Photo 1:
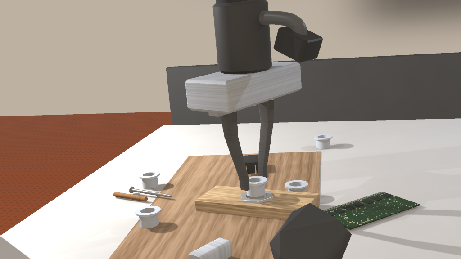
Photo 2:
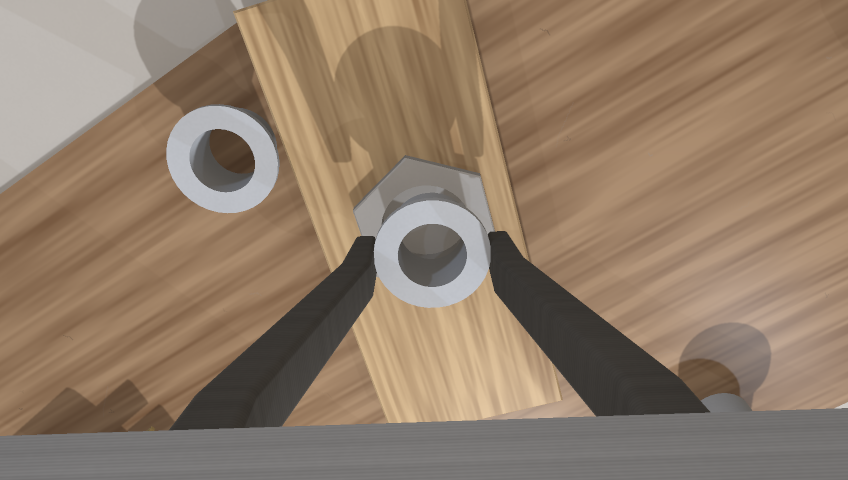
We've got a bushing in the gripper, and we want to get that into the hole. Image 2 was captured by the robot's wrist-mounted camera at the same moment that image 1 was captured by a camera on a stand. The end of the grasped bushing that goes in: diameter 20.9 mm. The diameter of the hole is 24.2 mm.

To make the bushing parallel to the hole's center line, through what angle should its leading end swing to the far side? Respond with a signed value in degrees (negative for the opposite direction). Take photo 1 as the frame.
0
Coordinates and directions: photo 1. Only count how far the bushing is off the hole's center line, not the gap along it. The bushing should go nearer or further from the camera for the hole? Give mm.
Further, 1 mm.
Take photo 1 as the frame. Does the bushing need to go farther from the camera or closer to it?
Farther from the camera, by 1 mm.
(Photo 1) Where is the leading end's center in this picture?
(255, 193)
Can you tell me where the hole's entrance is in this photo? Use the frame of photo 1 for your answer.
(256, 195)
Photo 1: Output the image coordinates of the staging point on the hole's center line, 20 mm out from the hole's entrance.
(255, 178)
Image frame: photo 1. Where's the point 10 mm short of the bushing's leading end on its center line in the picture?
(255, 185)
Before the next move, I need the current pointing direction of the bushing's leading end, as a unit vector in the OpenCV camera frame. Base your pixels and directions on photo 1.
[0.08, 0.97, 0.23]
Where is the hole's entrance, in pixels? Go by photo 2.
(426, 228)
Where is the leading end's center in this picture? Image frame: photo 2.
(431, 230)
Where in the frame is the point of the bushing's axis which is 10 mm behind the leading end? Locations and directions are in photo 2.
(431, 245)
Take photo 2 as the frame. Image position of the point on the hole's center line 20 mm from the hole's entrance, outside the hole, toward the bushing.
(427, 259)
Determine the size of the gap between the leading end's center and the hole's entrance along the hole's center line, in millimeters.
2 mm
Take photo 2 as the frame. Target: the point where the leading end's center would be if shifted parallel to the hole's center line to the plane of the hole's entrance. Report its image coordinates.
(431, 227)
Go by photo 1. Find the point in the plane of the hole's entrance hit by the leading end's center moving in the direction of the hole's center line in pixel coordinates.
(256, 195)
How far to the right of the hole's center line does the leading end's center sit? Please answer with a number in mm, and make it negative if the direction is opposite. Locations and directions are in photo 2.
1
